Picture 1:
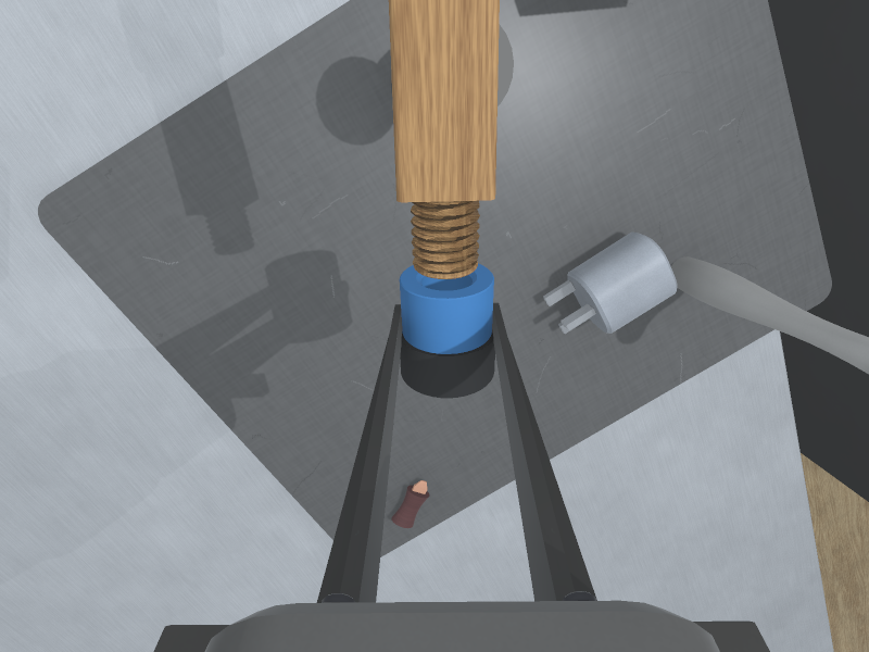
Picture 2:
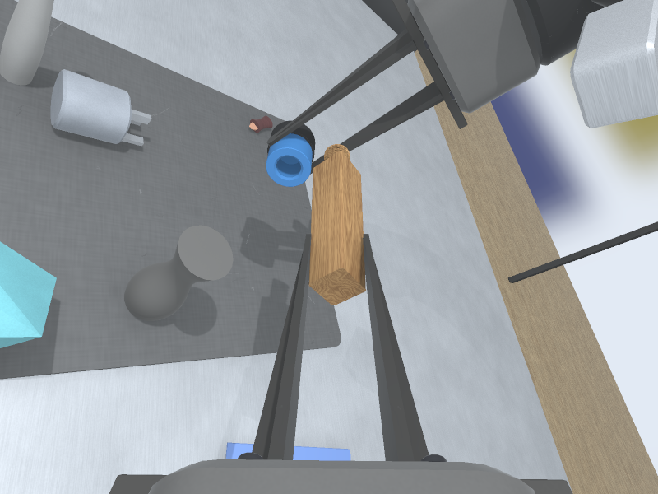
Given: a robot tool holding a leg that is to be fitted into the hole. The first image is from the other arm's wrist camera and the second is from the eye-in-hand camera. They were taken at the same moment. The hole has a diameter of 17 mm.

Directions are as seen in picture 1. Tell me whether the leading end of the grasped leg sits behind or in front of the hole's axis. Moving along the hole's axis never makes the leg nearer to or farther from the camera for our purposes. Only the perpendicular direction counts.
in front
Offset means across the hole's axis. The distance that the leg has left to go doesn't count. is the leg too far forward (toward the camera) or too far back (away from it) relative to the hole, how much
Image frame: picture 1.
too far forward, 40.1 mm
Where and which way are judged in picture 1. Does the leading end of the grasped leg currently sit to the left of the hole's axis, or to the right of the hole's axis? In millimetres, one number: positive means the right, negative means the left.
-0.2
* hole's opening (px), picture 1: [446, 276]
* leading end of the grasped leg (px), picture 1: [445, 266]
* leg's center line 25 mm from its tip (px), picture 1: [444, 159]
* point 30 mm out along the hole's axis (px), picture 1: [445, 185]
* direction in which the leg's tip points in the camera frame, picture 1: [0.02, 0.86, 0.51]
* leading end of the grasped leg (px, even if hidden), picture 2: [337, 155]
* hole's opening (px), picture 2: [288, 168]
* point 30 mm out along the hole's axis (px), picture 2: [284, 193]
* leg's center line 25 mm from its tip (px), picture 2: [337, 178]
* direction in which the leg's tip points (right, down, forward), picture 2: [0.01, -0.68, 0.73]
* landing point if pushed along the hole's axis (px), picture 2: [336, 137]
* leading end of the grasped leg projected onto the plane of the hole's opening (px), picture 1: [446, 343]
